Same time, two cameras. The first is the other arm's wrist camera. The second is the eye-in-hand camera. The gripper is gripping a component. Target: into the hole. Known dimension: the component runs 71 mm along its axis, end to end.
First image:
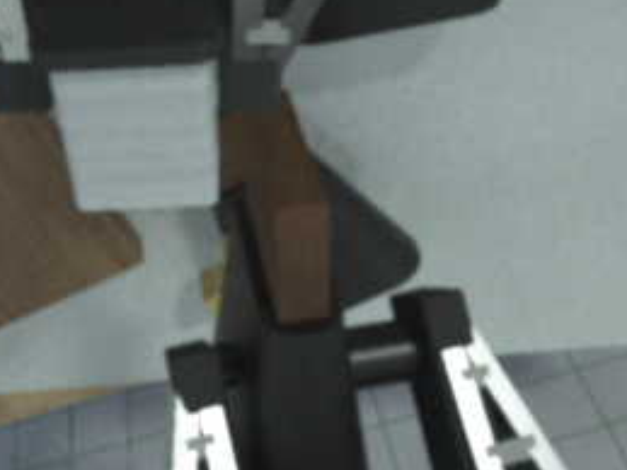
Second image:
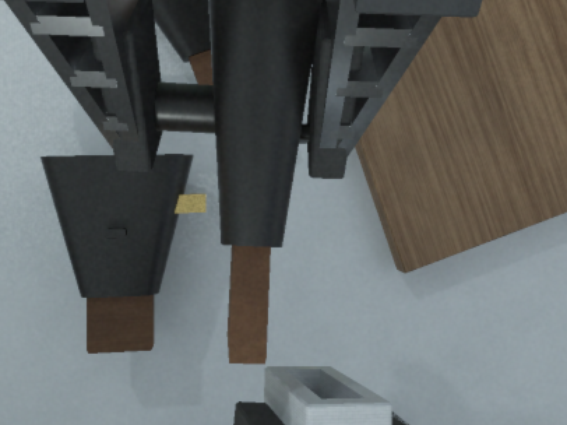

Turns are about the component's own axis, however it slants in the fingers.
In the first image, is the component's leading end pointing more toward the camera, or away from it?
toward
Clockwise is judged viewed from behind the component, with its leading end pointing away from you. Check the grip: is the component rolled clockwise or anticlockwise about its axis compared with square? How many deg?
anticlockwise, 4.7°
